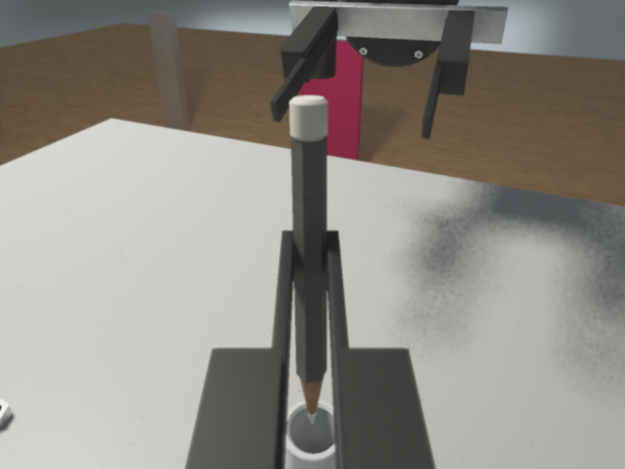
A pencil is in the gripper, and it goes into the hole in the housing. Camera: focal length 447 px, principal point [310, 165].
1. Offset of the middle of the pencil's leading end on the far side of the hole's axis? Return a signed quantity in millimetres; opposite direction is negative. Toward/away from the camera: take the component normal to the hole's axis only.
0.6

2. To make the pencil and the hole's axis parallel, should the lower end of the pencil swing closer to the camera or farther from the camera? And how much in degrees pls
farther, 10°

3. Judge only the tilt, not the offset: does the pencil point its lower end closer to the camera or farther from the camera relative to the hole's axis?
closer

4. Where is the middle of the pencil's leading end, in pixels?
[312, 423]

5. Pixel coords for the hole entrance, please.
[313, 427]

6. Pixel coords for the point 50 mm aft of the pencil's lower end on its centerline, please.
[310, 284]

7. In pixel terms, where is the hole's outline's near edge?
[313, 452]

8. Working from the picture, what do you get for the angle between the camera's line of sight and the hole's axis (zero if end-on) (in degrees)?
33°

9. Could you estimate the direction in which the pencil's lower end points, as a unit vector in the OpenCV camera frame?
[0.01, 0.96, 0.29]

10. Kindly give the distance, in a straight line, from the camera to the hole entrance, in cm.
16.5 cm

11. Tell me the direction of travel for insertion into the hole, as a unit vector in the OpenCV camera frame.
[0.00, 0.90, 0.44]

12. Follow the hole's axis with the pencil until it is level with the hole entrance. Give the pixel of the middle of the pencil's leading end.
[312, 425]
